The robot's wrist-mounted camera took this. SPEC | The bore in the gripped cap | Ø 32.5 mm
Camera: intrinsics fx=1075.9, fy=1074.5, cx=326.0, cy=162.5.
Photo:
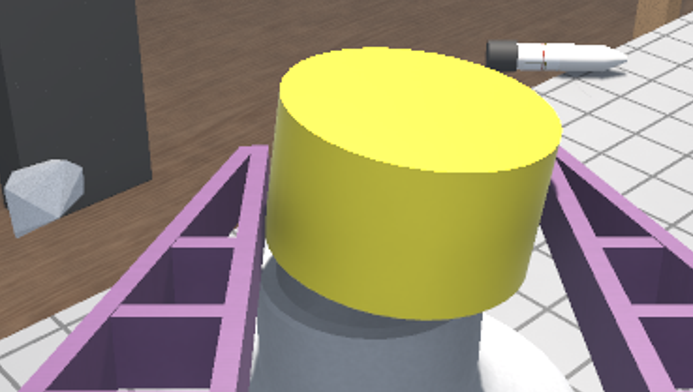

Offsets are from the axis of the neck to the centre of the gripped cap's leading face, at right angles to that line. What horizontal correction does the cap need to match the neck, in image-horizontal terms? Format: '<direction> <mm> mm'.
left 3.3 mm

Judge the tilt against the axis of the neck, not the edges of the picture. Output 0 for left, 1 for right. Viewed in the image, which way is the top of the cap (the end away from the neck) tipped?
1

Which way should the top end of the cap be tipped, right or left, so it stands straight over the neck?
It should be tipped left.

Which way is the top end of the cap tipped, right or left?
It's tipped right.

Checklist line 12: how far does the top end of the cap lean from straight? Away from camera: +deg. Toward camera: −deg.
3°
